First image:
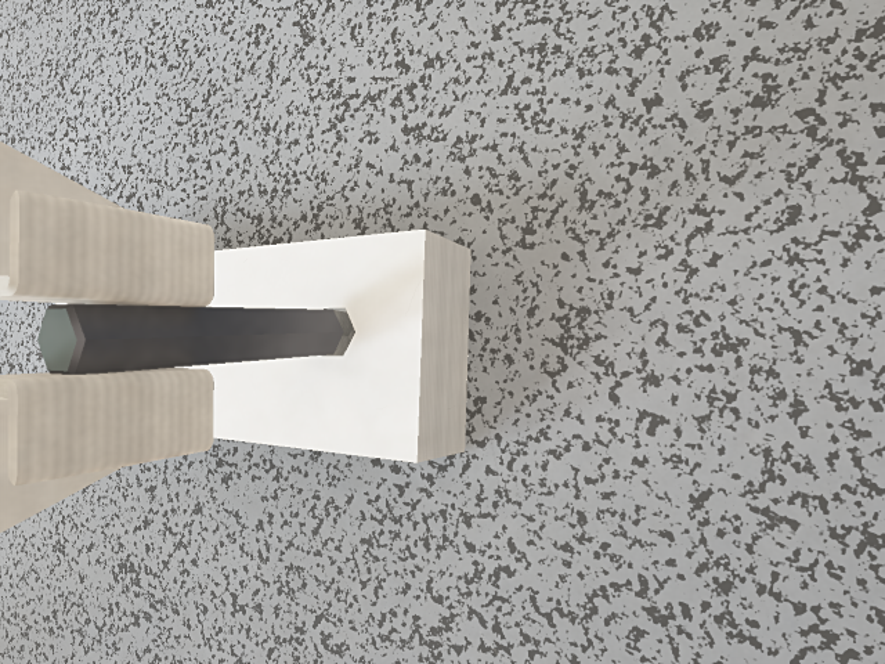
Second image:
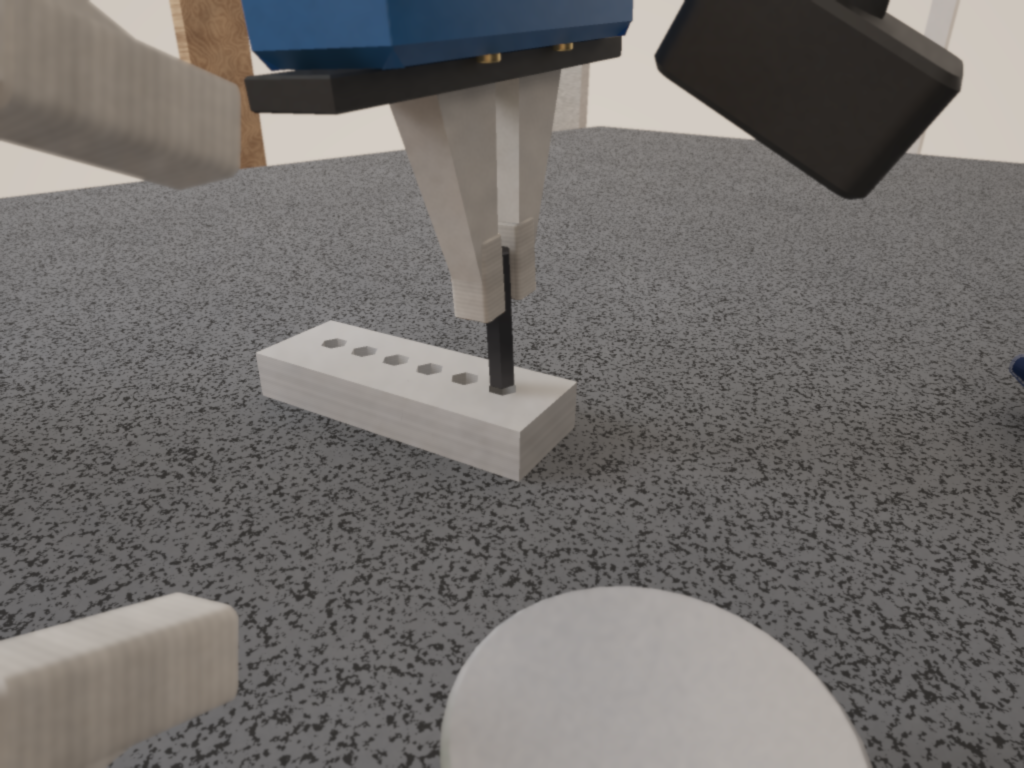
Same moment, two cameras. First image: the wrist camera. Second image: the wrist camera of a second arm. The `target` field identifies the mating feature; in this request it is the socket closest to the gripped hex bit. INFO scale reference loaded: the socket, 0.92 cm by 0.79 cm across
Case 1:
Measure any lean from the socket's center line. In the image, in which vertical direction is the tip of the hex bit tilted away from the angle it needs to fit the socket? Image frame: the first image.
Up
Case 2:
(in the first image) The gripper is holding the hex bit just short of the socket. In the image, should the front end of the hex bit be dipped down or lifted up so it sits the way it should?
down
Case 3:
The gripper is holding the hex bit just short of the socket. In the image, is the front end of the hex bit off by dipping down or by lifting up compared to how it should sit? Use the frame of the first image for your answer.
up
